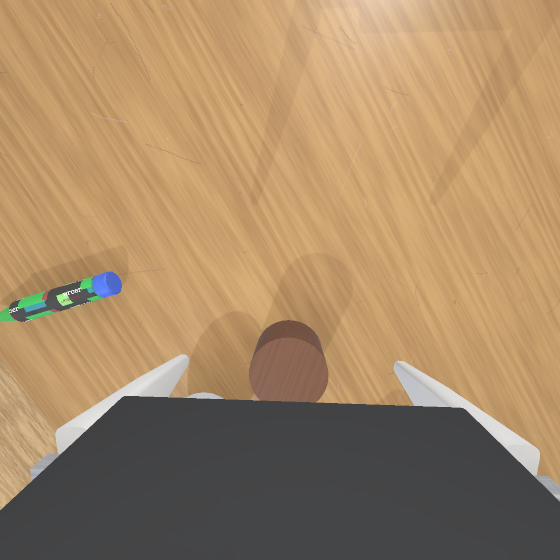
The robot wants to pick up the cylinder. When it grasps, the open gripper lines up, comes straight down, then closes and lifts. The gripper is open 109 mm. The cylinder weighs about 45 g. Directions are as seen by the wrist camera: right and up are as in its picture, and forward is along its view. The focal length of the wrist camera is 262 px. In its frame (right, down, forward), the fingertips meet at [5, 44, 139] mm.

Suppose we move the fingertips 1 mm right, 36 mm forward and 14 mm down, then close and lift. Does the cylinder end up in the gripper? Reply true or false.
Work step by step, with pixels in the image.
Open fingertips: [209, 364] and [372, 369]
Their height above the table: 30 mm
Way in: clear.
The fingers overlap it by 7 mm from their tips.
Width at the pads: 50 mm
Once gripped, the pads press on it head-on.
Weight: about 45 g
Center of mass: [288, 362], 3 mm horizontally from the middle of where it's gripped
The pads can hold that.
Answer: true
